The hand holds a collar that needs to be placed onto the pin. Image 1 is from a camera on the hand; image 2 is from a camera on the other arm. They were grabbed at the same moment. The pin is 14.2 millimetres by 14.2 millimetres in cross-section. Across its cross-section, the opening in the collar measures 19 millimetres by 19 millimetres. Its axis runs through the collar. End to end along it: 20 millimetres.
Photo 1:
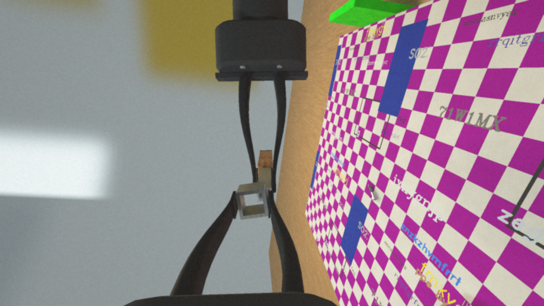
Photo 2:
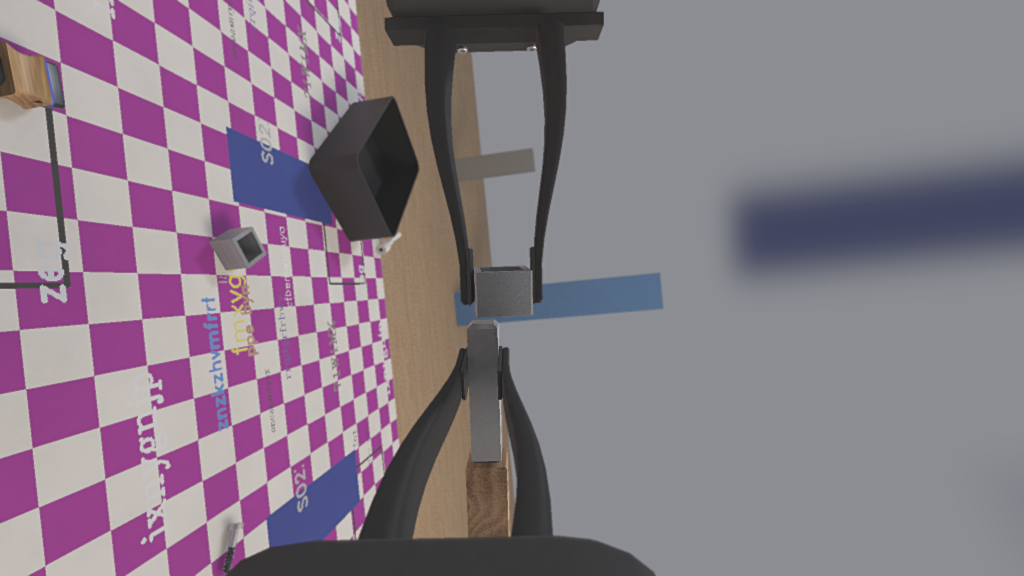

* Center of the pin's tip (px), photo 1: [264, 195]
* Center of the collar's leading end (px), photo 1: [254, 195]
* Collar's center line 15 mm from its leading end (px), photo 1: [252, 202]
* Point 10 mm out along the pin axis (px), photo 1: [264, 200]
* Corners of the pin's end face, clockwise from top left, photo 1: [258, 191], [269, 190], [269, 200], [259, 200]
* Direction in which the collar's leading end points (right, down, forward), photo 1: [-0.01, -0.21, 0.98]
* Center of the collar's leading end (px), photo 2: [502, 310]
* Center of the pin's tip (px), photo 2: [483, 321]
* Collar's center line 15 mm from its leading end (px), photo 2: [501, 279]
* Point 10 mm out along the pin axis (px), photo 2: [482, 301]
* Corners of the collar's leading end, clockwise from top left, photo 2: [474, 306], [525, 304], [533, 315], [475, 318]
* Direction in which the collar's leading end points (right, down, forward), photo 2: [0.02, 0.99, 0.16]
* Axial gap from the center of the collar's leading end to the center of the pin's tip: 5.6 mm
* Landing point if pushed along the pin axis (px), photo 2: [502, 322]
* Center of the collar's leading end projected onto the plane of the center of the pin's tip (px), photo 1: [254, 193]
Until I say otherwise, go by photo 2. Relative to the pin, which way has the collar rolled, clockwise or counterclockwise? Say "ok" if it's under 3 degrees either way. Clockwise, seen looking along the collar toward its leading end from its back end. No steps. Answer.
Counterclockwise
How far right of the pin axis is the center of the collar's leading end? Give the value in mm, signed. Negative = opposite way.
9.2
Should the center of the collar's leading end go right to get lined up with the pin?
No
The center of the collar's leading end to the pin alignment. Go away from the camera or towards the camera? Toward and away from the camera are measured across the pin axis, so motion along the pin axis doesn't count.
Away
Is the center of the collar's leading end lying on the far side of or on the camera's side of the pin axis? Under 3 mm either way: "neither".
Camera's side
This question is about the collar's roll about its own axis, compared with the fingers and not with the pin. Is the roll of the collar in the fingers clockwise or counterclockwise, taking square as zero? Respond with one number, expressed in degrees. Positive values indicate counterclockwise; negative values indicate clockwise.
6.7
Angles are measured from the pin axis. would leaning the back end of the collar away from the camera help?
yes
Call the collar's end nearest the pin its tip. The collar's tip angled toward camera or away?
away
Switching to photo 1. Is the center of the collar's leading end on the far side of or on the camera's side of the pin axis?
Camera's side
